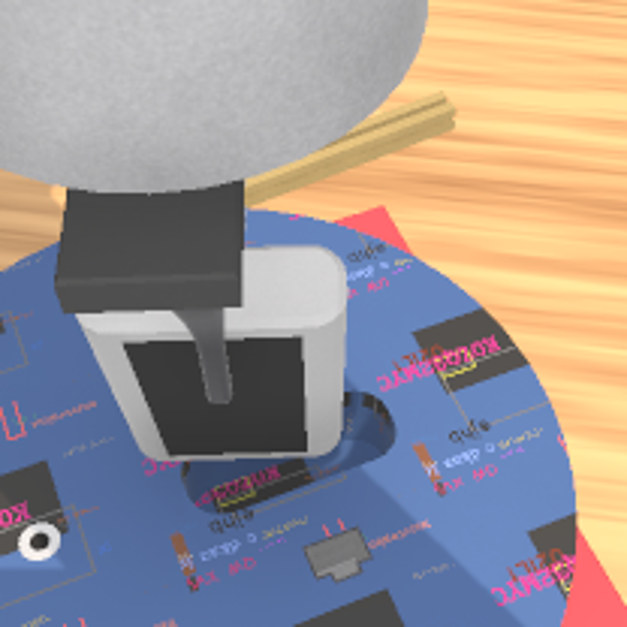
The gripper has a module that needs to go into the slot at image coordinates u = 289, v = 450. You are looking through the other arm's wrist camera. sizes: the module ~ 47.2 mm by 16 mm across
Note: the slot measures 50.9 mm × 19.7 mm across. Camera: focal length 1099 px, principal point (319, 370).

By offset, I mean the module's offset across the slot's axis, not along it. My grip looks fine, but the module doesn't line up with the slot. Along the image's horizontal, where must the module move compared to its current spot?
To the right of it.
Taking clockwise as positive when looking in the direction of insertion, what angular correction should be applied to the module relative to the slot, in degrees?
-20.9°
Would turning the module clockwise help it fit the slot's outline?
No.
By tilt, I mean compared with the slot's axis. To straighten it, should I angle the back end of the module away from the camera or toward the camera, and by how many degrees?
Away from the camera, 11.2 degrees
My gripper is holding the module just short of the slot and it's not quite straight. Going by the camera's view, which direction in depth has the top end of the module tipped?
Toward the camera
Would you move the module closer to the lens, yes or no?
Yes
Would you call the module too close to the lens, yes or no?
No
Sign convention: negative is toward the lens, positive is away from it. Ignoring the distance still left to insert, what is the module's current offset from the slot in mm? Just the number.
6
